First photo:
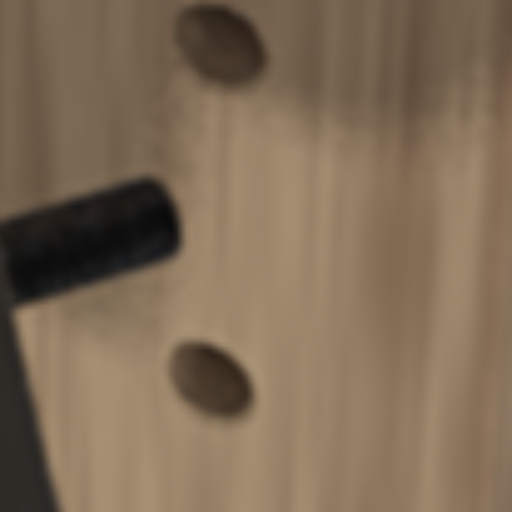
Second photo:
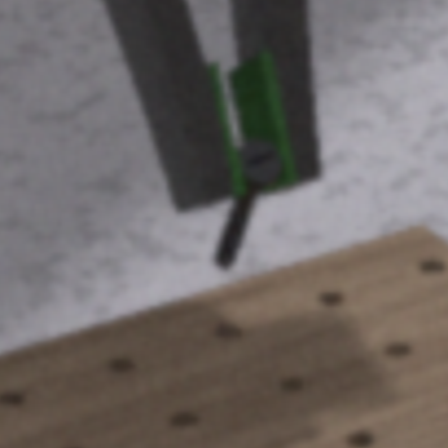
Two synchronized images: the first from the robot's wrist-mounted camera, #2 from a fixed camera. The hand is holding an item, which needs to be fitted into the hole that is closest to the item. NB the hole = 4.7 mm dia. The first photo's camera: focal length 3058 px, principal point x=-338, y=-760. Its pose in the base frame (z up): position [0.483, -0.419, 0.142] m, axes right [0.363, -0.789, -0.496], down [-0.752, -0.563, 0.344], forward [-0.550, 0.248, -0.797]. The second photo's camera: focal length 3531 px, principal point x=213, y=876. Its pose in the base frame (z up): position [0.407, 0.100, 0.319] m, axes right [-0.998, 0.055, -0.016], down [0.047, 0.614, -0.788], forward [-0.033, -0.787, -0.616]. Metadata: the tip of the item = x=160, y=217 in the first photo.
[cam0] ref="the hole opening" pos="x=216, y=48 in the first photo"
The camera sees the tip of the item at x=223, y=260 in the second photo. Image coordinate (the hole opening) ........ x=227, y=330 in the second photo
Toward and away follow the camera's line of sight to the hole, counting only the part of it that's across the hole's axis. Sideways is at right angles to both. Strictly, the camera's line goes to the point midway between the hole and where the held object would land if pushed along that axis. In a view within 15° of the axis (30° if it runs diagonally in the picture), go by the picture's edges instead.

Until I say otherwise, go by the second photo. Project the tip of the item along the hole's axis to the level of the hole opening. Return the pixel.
x=224, y=324

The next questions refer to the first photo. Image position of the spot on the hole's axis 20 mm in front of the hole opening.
x=54, y=303

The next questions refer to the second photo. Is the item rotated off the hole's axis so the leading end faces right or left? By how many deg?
Left, 11 deg

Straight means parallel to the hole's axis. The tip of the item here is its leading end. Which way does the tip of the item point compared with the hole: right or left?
Left

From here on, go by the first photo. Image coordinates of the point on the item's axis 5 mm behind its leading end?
x=68, y=245

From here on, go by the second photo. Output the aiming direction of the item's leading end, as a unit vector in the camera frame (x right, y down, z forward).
[-0.18, 0.34, 0.92]

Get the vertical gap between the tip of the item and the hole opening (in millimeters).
12.1 mm

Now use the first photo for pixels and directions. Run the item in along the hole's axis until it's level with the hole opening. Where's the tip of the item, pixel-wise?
x=251, y=67

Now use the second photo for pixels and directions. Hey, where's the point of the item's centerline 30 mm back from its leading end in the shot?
x=257, y=165

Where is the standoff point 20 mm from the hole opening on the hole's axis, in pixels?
x=225, y=222

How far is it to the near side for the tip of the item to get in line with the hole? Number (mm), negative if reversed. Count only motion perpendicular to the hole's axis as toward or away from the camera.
1.8

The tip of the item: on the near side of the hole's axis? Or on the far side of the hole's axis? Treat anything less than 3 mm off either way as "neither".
neither

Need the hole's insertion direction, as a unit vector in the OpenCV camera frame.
[0.02, 0.79, 0.62]

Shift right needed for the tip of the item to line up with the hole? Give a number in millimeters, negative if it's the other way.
0.5

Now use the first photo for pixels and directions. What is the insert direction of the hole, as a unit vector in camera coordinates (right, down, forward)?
[0.50, -0.34, 0.80]

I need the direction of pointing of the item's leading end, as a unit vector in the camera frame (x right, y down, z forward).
[0.89, -0.11, 0.45]

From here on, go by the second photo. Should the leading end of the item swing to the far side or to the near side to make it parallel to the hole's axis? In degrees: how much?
Near side, 32 deg

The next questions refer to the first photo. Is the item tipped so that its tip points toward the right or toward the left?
Its tip points toward the right.
